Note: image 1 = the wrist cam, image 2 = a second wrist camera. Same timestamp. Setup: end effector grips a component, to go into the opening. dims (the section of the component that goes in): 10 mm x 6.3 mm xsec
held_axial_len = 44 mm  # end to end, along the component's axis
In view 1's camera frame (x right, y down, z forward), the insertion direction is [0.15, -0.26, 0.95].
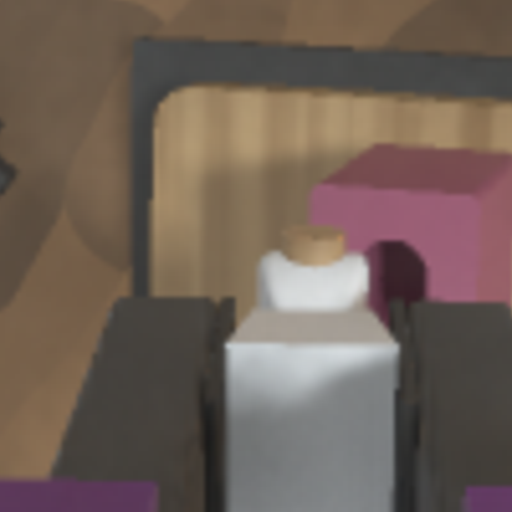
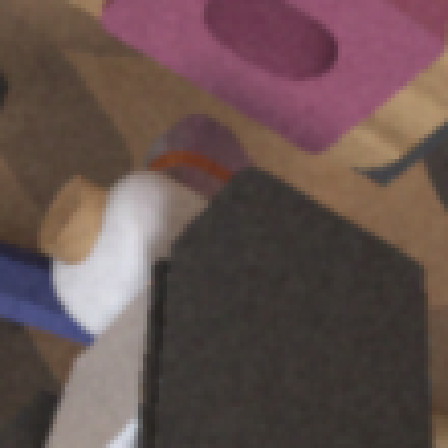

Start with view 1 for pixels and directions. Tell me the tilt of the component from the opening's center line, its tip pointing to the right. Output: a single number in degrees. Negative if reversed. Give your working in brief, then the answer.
Tip at (313,300)
30 mm back along its center line: (311,391)
If it were straight, that would be at (228,381)
The difference has a component of 79.8 px to the right
At about 10.84 px/mm, that's 79.8 / 10.84 = 7.4 mm
Its back end leans asin(7.4 / 30) = 14° that way, so its tip points to the left
Answer: -14

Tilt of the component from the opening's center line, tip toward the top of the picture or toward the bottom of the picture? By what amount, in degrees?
up, 2°
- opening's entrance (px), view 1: (391,291)
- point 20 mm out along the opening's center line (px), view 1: (346,341)
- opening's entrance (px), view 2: (270,34)
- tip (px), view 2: (207,134)
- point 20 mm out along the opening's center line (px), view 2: (222,228)
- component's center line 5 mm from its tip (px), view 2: (204,173)
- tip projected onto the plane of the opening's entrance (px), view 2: (221,78)
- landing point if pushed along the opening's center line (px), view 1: (327,287)
